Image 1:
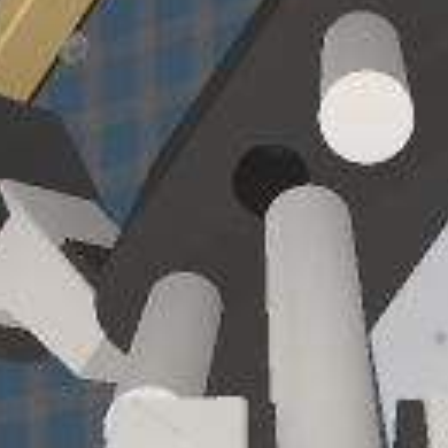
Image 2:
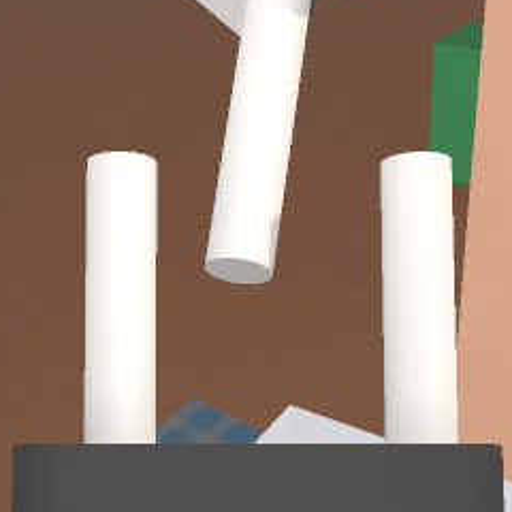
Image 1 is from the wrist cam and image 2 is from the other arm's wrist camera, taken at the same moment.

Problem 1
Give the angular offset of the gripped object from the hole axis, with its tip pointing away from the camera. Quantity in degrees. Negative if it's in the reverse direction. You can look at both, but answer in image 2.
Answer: -10
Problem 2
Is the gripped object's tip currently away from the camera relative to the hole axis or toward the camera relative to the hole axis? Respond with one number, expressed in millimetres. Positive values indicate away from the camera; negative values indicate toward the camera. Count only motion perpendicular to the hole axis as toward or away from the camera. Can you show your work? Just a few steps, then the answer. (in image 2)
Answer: Image 2: tip at (238, 271), hole at (270, 445)
Image 1: tip at (308, 223), hole at (271, 181)
Let g be the gap along the axis, d the offset away from image 2's camera, and s the offset to the right in image 2
s ≈ -3.7 mm
In image 2 it looks 21.2 mm out along the axis: 1.0 g - 0.03 d = 21.2
In image 1 it looks 4.2 mm across the axis (right is positive): 0.89 d - 0.47 s = 4.2
Solving: g = 21.3 mm, d = 2.8 mm
=> 2.8
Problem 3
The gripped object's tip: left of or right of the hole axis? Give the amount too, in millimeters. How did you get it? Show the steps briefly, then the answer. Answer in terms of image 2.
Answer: Tip at (238, 271), hole at (270, 445)
Gap along the axis ≈ 21.3 mm
Pushed straight in, it lands at (239, 446)
Its miss has a component of 31.7 px left
Scale that way ≈ 8.46 px/mm
Offset = 31.7 / 8.46 = 3.7 mm
=> left, 3.7 mm
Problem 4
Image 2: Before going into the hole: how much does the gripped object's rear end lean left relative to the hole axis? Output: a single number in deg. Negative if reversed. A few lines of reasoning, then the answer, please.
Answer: Tip at (238, 271)
30 mm back along its center line: (270, 56)
If it were straight, that would be at (237, 33)
The difference has a component of 32.8 px right
At about 7.89 px/mm, that's 32.8 / 7.89 = 4.2 mm
Its rear end leans asin(4.2 / 30) = 8° that way, so its tip points left
=> -8
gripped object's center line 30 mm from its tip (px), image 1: (322, 402)
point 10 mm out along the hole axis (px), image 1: (267, 205)
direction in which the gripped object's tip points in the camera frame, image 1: [-0.03, -0.38, 0.92]
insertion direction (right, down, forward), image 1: [0.03, -0.18, 0.98]
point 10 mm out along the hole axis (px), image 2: (270, 360)
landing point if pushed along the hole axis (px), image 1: (311, 169)
